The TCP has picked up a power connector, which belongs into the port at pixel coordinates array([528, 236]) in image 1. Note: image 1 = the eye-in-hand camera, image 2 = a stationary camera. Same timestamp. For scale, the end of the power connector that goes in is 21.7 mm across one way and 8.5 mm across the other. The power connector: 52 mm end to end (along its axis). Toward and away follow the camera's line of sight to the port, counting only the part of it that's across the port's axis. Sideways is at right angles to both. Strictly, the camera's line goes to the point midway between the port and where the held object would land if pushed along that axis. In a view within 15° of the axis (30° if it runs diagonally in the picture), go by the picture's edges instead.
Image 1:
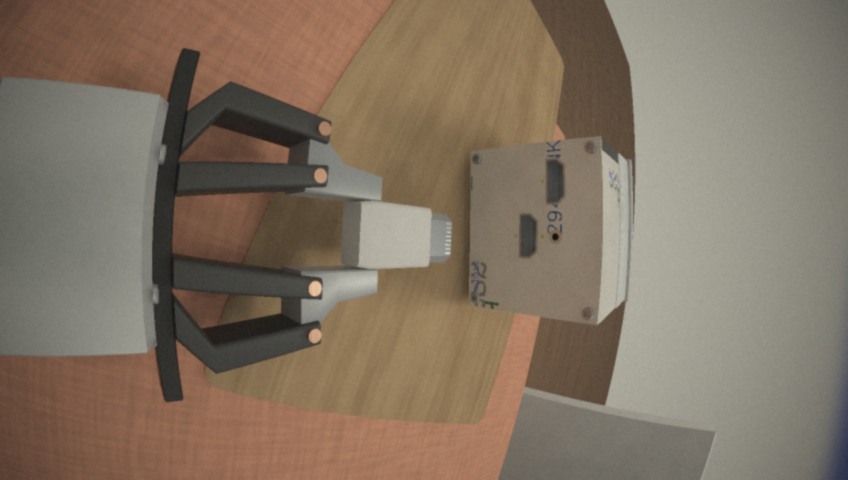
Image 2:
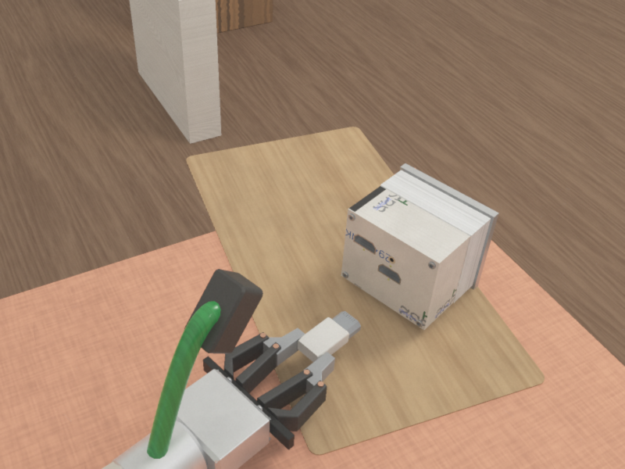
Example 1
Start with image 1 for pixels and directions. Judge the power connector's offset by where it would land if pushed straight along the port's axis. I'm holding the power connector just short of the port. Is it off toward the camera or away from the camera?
It's off away from the camera.

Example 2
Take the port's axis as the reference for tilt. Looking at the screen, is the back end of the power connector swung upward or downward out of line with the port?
upward

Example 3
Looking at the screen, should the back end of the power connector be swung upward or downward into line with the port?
downward

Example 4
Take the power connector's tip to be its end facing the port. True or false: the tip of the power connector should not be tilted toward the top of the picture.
False
